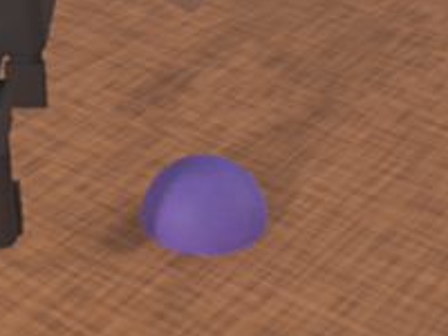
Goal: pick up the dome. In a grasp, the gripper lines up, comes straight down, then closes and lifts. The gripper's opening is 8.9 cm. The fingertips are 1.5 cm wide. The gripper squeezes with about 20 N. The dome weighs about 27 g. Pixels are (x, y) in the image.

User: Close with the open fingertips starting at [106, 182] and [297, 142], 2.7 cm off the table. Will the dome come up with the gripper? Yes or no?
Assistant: No
